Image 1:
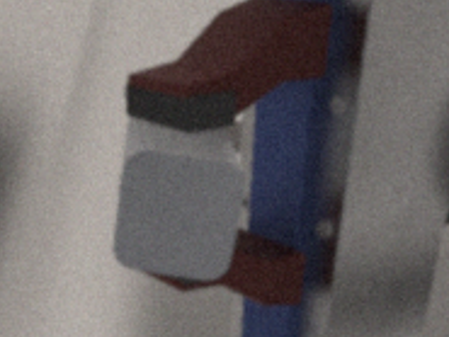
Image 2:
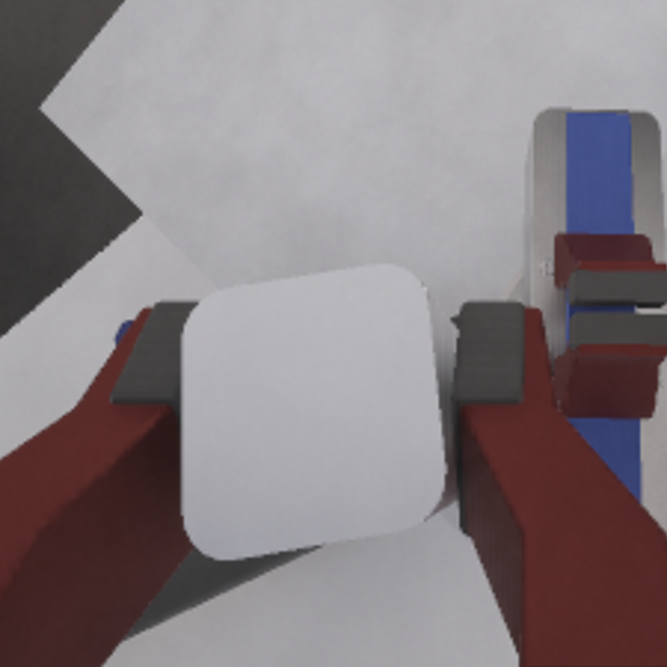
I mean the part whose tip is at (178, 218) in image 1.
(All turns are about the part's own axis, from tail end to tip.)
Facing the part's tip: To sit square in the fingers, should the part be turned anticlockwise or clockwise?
anticlockwise
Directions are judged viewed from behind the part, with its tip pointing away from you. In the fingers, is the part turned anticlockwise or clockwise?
anticlockwise
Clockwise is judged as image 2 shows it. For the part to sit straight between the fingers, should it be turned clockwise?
yes
